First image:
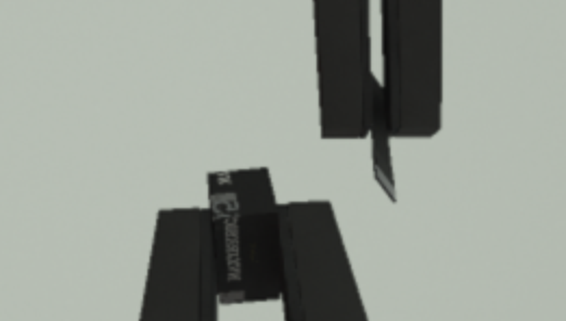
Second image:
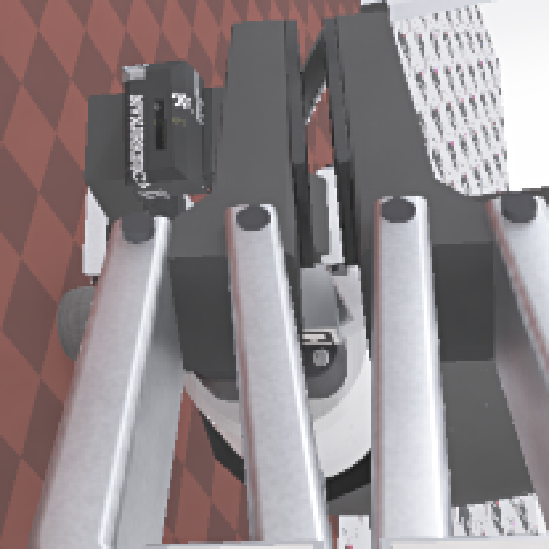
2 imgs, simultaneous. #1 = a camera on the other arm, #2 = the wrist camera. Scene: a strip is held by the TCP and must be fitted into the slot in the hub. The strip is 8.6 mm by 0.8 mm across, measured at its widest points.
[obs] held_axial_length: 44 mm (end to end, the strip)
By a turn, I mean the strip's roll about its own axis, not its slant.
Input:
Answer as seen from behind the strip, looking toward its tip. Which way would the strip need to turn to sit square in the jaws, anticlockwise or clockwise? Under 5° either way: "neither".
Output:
anticlockwise
